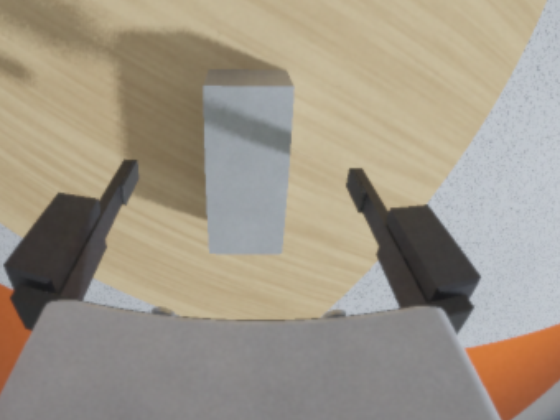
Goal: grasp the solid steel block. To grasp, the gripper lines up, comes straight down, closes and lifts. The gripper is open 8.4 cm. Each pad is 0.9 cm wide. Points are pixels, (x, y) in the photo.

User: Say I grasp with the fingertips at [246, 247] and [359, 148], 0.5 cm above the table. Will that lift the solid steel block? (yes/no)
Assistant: no
